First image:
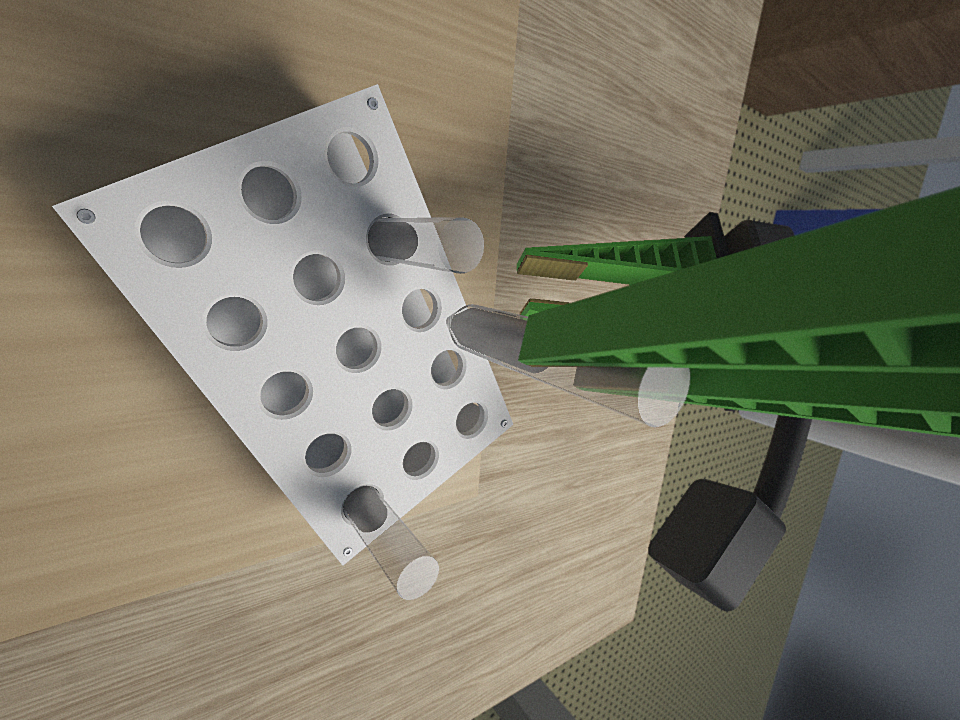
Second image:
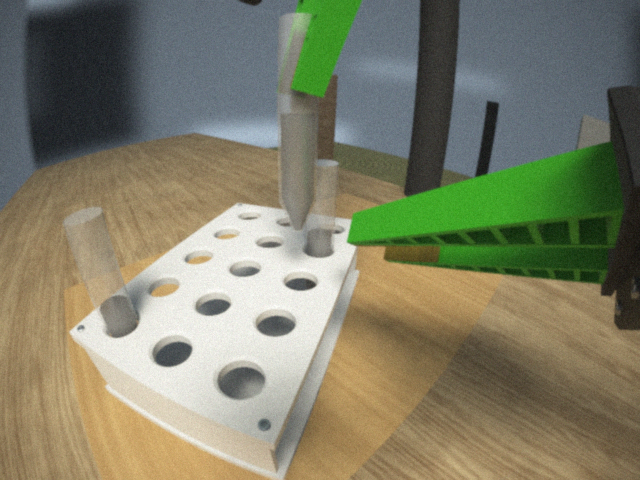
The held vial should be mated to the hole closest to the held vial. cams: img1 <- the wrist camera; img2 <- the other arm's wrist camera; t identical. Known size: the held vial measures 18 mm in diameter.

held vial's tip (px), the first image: (450, 321)
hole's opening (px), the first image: (421, 309)
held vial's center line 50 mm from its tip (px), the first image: (525, 345)
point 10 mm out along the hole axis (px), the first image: (432, 312)
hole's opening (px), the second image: (300, 278)
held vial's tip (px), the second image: (298, 230)
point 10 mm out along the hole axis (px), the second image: (300, 263)
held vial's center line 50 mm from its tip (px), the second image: (297, 127)
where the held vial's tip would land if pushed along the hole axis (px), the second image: (298, 277)
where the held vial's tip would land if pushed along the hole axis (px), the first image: (418, 310)

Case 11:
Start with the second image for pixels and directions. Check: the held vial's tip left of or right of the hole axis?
left

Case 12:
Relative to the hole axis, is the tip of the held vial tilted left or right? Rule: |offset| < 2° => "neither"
neither

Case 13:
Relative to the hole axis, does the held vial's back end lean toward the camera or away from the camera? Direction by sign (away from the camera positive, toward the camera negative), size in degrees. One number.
+3.5

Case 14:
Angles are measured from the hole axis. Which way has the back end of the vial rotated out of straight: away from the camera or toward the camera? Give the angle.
Away from the camera, 3.5°

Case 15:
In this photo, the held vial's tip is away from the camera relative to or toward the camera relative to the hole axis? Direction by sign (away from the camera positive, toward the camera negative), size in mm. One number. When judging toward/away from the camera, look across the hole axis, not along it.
+1
